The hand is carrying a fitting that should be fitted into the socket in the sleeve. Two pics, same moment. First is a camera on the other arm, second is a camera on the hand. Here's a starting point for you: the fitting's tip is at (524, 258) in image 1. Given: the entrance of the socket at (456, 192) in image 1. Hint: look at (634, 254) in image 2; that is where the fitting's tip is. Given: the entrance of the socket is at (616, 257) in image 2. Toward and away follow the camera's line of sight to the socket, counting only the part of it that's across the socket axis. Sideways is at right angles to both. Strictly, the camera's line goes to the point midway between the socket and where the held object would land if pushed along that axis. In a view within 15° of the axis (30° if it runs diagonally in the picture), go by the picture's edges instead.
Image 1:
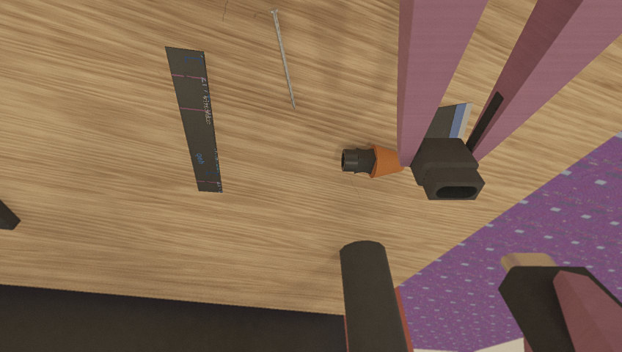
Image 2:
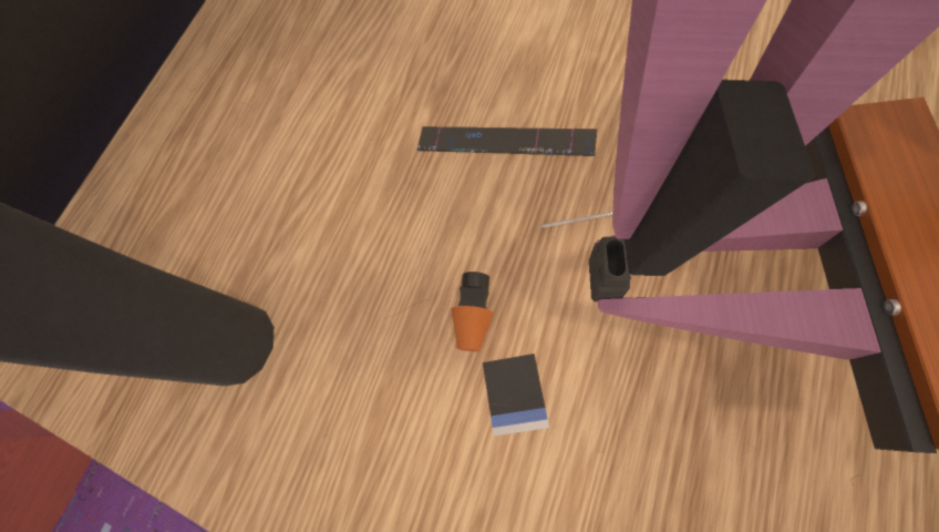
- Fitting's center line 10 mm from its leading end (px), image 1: (550, 293)
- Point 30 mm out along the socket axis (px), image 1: (503, 279)
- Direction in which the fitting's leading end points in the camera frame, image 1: [0.03, -0.56, 0.83]
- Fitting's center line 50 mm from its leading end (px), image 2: (751, 138)
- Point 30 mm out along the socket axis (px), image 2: (636, 217)
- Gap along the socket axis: 24 mm
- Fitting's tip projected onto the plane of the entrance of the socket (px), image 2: (617, 281)
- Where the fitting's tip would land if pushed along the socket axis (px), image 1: (482, 192)
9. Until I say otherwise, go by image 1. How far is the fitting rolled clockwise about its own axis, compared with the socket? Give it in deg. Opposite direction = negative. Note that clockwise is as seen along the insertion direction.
-1
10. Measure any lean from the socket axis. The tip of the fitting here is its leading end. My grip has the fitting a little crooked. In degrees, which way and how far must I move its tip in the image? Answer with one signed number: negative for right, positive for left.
-5°
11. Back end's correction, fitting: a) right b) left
b
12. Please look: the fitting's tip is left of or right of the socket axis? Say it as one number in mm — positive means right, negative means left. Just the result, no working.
7
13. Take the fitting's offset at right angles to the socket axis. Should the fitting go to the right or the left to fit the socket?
It should go to the left.
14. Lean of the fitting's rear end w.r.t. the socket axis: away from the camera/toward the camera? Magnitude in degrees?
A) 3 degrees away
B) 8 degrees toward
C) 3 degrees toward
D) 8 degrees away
B
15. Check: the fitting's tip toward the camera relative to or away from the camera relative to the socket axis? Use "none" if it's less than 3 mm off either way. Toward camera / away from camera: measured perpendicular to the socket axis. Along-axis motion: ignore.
Away
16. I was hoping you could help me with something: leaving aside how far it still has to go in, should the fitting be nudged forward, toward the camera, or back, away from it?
forward
